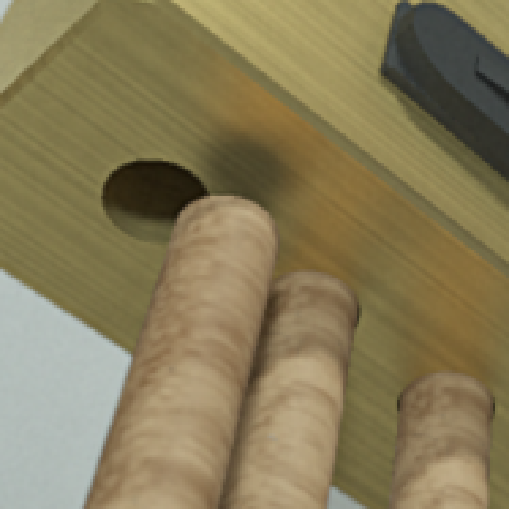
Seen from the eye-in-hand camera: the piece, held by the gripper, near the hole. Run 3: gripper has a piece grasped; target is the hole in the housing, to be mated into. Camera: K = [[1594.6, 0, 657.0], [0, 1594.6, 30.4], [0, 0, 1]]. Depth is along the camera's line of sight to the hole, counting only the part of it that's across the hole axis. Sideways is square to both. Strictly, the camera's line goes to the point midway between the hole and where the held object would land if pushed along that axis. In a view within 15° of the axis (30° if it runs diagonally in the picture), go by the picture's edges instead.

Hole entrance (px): (156, 202)
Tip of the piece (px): (227, 236)
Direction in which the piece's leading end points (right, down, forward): [-0.05, -0.53, 0.85]
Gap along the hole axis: 4.8 mm
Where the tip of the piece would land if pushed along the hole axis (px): (237, 202)
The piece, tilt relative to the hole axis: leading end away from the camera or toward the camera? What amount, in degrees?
Toward, 0.1 degrees
